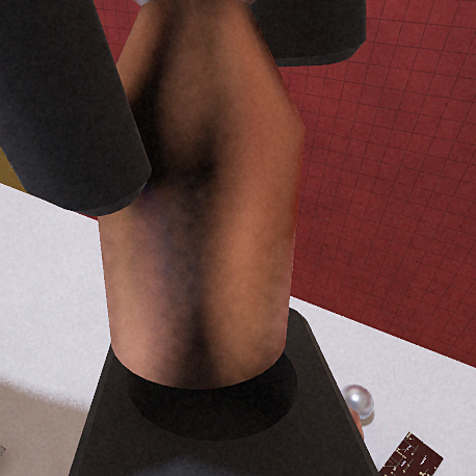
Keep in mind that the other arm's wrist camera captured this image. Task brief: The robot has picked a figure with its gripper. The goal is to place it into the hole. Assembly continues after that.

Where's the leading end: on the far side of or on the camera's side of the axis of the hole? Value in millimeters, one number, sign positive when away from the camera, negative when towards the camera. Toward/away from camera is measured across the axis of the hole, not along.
-0.4
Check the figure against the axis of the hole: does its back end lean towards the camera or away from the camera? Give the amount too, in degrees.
0°
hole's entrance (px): (211, 371)
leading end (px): (198, 331)
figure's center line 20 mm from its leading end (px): (196, 194)
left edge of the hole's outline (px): (127, 369)
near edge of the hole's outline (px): (212, 440)
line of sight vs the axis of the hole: 51°
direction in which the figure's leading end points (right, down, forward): [0.01, 0.92, 0.39]
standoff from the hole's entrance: 7.4 mm
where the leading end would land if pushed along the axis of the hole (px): (197, 373)
